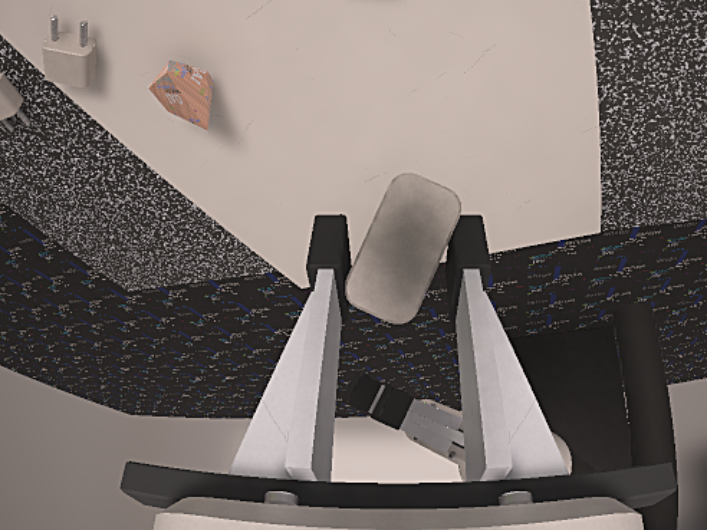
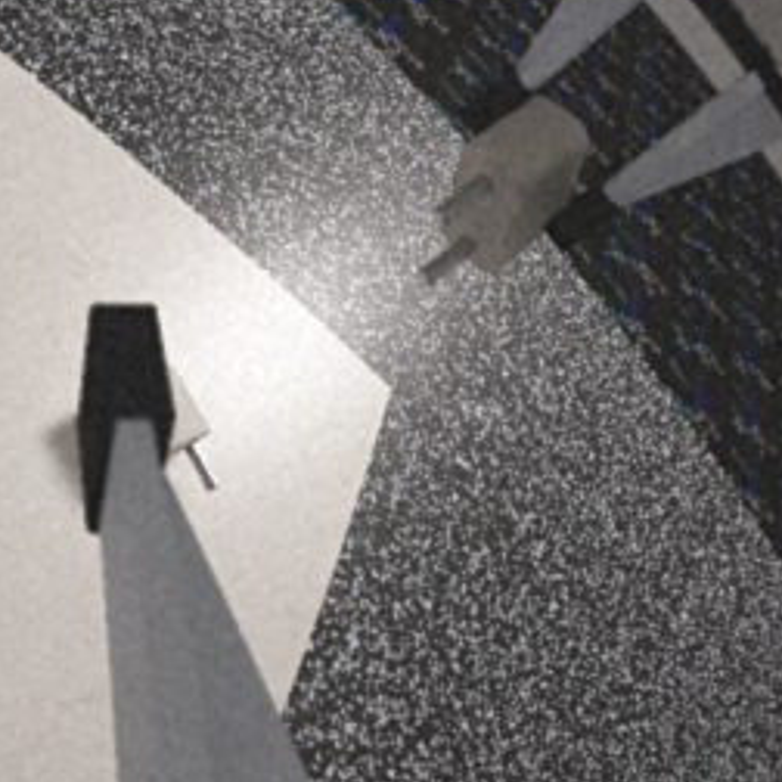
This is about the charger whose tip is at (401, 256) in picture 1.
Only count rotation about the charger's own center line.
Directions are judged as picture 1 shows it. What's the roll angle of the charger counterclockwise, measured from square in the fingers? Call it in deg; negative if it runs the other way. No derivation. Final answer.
-24.1
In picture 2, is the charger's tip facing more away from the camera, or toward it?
toward
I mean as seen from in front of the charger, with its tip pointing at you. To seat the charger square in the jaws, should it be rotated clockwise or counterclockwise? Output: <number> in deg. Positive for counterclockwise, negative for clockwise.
-24.1
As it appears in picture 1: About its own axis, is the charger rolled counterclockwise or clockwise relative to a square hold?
clockwise
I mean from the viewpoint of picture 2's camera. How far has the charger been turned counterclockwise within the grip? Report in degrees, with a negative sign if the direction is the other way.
+24.1
